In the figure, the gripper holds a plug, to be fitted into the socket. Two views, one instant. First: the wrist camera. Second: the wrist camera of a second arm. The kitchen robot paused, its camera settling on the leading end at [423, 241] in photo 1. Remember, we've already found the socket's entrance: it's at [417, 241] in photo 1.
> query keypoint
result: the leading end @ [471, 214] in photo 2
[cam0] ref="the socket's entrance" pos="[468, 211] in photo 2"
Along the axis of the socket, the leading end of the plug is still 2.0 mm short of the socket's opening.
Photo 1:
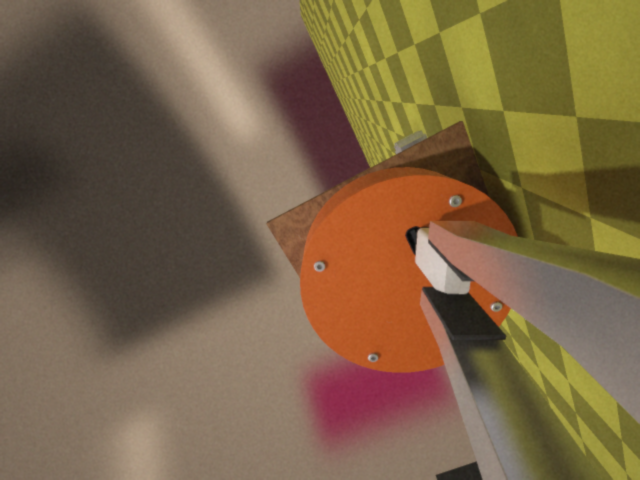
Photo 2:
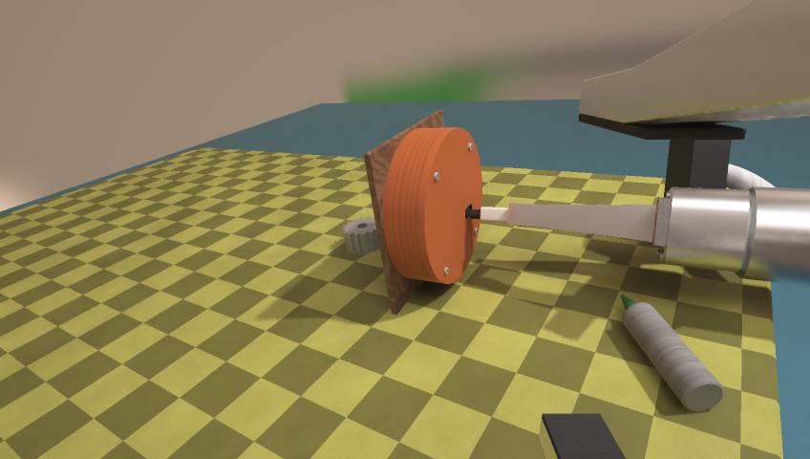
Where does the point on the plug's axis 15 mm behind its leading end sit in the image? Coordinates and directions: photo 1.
[434, 252]
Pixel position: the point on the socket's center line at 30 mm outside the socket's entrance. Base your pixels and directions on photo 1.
[443, 273]
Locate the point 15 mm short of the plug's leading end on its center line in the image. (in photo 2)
[493, 215]
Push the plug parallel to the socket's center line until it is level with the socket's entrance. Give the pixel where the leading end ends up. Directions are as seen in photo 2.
[468, 213]
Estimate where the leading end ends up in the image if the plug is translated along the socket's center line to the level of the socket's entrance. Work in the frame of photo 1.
[421, 239]
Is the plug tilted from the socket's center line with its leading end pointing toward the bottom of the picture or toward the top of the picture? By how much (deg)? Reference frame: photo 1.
5 deg down
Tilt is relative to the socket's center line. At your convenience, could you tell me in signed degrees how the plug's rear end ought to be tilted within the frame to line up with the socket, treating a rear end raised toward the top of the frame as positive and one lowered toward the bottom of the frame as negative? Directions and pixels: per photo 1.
-5°
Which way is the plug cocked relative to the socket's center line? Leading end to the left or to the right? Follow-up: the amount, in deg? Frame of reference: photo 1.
2 deg right
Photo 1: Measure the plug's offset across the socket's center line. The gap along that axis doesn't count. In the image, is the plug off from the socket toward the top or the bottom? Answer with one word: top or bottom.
top
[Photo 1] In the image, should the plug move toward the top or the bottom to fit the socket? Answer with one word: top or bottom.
bottom
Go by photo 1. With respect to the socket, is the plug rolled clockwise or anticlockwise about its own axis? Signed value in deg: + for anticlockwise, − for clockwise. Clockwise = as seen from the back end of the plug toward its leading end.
-28
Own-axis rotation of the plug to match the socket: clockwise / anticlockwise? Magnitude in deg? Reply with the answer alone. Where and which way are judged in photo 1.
28 deg anticlockwise
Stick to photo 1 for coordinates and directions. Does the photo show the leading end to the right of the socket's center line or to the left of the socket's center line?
right
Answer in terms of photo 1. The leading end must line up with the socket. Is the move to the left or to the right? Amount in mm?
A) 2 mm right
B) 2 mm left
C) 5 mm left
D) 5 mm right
B
